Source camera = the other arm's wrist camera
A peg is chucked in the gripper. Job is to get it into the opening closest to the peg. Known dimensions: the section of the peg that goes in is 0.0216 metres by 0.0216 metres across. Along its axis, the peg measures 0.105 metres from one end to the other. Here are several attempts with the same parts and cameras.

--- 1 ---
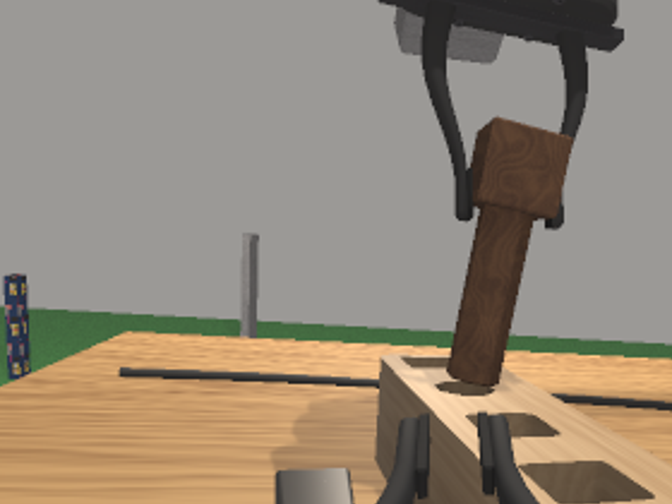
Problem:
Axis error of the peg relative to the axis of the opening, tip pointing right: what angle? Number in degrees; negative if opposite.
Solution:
-7
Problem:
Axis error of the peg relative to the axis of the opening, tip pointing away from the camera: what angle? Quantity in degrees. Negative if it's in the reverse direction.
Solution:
-3
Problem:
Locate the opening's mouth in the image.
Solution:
(464, 388)

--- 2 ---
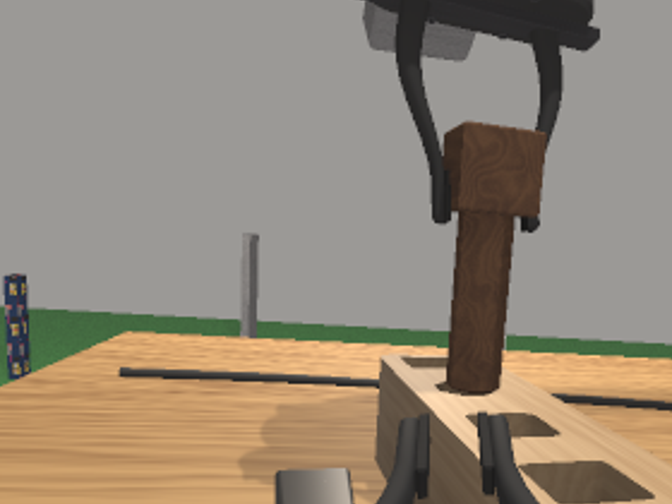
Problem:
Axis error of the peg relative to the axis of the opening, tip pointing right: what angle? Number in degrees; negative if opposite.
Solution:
0
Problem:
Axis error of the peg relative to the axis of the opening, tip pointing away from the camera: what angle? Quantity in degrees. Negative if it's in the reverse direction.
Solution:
0
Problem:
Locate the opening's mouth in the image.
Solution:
(464, 388)
